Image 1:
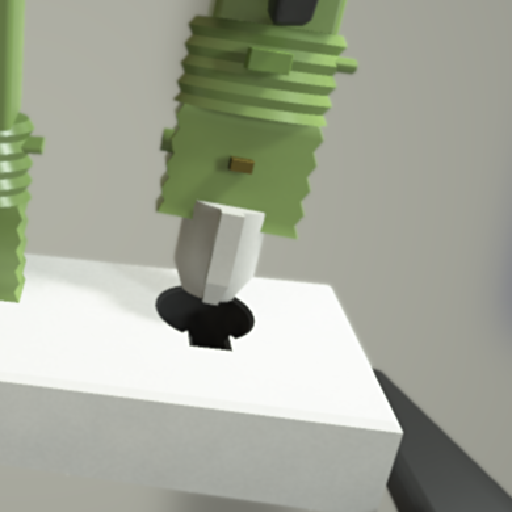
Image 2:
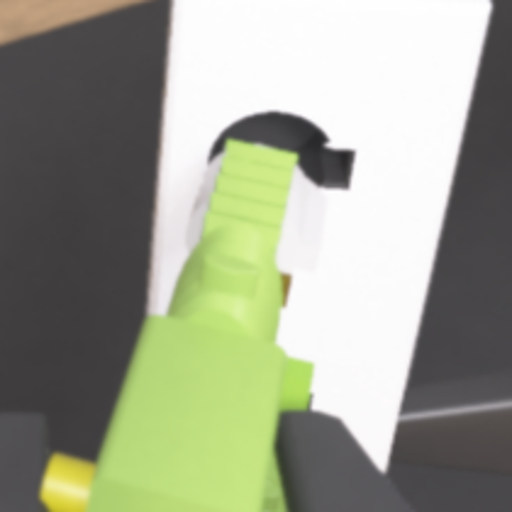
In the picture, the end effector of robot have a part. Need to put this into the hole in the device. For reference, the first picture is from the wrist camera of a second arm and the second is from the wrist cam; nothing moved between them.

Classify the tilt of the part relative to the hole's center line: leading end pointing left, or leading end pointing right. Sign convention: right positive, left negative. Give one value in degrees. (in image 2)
9
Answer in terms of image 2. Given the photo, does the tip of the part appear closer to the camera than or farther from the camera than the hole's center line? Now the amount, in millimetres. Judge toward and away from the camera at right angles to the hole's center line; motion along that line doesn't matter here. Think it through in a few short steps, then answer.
Image 2: leading end at (259, 175), hole at (271, 164)
Image 1: leading end at (207, 290), hole at (204, 311)
Let g be the gap along the axis, d the offset away from image 2's camera, and s the offset to the right in image 2
s ≈ -1.6 mm
In image 2 it looks 1.2 mm out along the axis: 0.58 g + 0.82 d + 0.01 s = 1.2
In image 1 it looks 3.3 mm out along the axis: 0.84 g - 0.19 d - 0.51 s = 3.3
Solving: g = 2.8 mm, d = -0.5 mm
Answer: Closer, 0.5 mm
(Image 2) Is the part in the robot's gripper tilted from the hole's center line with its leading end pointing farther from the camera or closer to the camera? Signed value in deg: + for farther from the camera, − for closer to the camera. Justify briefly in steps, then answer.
If it were straight, the part would be seen about 36° from end-on
It's seen about 30° from end-on
Its tail end leans 36 - 30 = 6° closer to the camera, so its leading end points farther from the camera
Answer: 6
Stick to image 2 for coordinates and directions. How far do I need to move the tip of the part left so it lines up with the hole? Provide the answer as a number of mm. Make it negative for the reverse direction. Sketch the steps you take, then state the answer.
Leading end at (259, 175), hole at (271, 164)
Gap along the axis ≈ 2.9 mm
Pushed straight in, it lands at (257, 161)
Its miss has a component of 13.7 px left
Scale that way ≈ 8.5 px/mm
Offset = 13.7 / 8.5 = 1.6 mm
Answer: -1.6
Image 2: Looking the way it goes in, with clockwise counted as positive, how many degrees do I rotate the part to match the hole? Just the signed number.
-4
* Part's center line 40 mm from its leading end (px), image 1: (265, 37)
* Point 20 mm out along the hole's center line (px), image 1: (223, 197)
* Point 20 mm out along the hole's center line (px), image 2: (282, 272)
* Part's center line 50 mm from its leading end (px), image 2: (187, 466)
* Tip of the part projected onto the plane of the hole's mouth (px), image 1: (204, 305)
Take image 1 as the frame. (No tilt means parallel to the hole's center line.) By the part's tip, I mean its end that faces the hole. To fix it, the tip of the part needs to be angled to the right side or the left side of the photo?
It needs to be angled to the right side.
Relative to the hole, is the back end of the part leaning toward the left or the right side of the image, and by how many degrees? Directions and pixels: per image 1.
Toward the right side, 3 degrees
